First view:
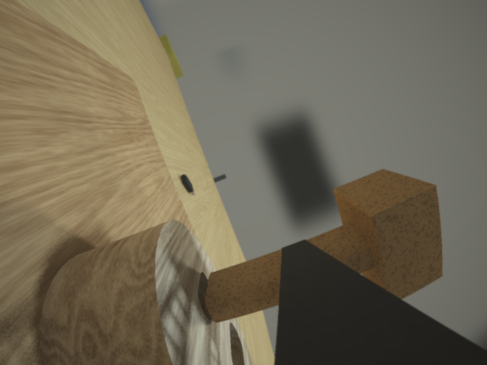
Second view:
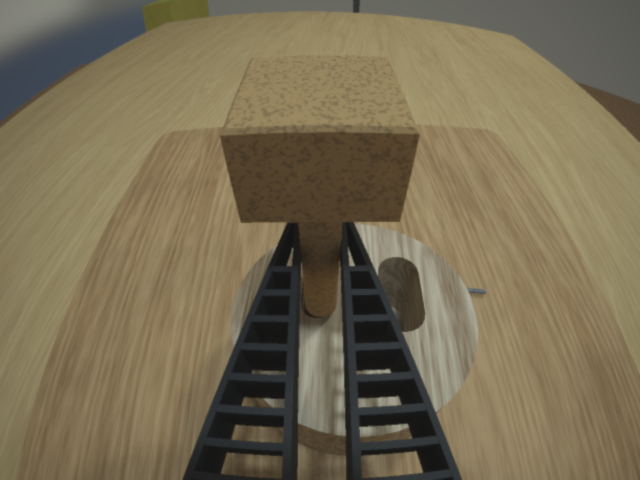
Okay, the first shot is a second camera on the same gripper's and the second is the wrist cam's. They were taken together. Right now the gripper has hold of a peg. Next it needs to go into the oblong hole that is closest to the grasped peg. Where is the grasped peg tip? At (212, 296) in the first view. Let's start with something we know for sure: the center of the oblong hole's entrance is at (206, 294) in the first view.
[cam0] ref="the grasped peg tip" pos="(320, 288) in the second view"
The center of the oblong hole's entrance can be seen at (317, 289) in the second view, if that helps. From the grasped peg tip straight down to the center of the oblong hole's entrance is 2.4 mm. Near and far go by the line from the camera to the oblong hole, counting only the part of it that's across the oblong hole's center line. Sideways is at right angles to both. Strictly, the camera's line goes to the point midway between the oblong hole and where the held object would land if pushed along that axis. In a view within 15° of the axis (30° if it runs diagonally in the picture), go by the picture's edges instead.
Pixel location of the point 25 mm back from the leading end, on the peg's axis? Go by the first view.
(270, 278)

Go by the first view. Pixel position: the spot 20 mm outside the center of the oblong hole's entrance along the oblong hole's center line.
(251, 278)

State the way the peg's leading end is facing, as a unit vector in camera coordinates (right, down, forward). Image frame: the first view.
[-0.94, 0.35, 0.06]

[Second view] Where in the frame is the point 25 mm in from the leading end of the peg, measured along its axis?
(320, 252)

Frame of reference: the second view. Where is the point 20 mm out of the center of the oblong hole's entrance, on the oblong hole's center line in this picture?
(317, 259)

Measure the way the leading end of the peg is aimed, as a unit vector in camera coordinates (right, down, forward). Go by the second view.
[0.01, 0.63, 0.78]

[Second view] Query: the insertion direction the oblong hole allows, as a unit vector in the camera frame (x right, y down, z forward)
[0.00, 0.70, 0.72]

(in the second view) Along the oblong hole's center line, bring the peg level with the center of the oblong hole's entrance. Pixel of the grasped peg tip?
(320, 291)

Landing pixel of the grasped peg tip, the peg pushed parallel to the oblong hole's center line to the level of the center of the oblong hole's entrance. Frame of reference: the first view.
(207, 298)

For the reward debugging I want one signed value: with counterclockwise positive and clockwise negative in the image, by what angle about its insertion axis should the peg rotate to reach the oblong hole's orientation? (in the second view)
-3°

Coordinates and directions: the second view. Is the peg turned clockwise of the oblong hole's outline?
No.

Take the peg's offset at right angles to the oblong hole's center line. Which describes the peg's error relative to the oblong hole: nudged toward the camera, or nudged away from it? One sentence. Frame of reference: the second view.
It's nudged toward the camera.

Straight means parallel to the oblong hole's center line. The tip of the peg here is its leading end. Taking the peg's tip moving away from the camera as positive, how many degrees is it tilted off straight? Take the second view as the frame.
5°

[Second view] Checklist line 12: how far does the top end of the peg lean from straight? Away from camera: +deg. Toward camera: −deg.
-5°
